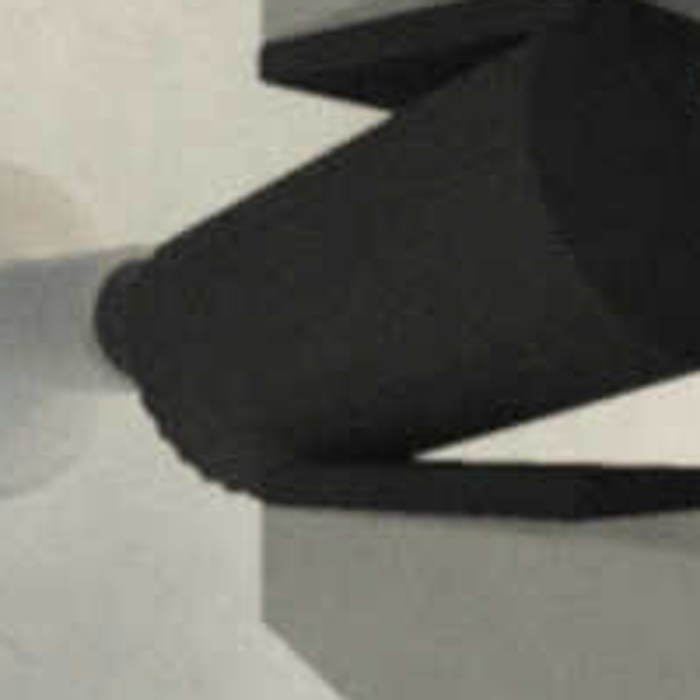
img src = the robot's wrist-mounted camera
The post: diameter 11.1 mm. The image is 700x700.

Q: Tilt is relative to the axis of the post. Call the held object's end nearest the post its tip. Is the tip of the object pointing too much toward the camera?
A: Yes
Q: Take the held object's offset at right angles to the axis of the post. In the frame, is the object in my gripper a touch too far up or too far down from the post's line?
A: down
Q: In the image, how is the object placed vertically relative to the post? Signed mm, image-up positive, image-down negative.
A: -3 mm
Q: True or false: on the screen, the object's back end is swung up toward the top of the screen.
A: True
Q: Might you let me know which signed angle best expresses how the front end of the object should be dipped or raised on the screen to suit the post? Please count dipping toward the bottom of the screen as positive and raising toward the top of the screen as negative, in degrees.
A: -16.2°
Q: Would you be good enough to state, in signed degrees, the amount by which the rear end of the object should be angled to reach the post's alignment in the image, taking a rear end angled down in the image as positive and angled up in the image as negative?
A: +16.2°
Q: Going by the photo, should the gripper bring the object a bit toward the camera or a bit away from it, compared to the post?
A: A bit away from the camera, 1 mm.
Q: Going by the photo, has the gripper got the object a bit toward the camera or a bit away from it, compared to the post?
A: A bit toward the camera, 1 mm.
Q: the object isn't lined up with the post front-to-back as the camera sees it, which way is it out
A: forward, toward the camera
